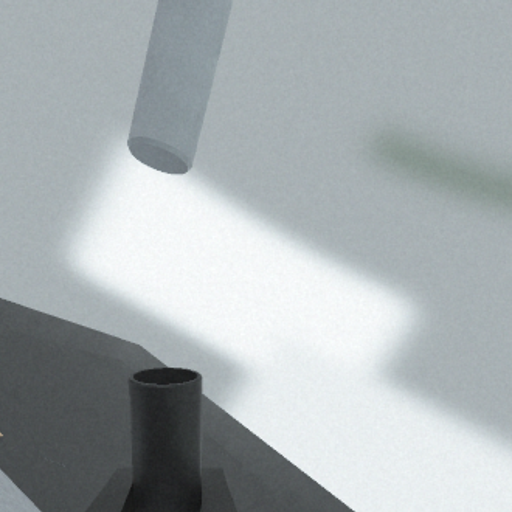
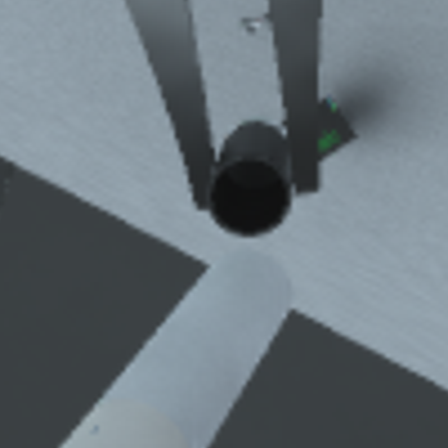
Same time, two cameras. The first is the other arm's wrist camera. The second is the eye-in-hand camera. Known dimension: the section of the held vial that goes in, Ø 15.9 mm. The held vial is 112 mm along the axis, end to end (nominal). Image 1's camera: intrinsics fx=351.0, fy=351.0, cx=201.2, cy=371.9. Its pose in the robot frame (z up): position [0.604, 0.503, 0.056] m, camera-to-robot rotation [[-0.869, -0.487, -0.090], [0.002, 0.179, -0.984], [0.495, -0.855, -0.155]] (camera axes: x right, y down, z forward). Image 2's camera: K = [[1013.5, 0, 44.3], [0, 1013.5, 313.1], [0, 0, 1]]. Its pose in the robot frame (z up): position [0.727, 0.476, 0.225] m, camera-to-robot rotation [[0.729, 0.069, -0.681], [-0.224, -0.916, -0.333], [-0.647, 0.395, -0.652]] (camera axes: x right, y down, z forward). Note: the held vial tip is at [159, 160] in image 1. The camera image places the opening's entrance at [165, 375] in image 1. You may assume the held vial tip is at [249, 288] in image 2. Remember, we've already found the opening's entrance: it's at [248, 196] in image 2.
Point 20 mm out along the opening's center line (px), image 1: [164, 296]
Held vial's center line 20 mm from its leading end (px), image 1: [180, 69]
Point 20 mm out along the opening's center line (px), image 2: [245, 216]
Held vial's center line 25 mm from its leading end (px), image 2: [206, 350]
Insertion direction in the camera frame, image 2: [0.22, -0.31, 0.92]
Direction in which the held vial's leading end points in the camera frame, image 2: [0.44, -0.42, 0.80]
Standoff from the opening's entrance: 51.8 mm
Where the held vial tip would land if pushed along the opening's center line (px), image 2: [257, 221]
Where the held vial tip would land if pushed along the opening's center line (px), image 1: [163, 369]
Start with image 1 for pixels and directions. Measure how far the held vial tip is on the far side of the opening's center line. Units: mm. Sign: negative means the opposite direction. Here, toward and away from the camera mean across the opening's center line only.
6.1
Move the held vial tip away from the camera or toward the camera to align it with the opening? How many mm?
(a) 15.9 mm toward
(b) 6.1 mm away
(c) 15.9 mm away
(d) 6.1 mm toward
d
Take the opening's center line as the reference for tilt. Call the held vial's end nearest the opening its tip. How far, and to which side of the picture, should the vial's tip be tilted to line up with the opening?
15.3° to the right
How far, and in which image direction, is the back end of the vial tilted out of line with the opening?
15.3° to the right
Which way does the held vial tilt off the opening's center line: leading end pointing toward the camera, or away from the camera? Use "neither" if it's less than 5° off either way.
neither
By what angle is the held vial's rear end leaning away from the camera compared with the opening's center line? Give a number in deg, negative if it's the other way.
3.4
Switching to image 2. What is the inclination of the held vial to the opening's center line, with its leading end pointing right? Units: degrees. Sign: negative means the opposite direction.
13.5
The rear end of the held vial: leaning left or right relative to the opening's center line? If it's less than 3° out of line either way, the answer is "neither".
Left
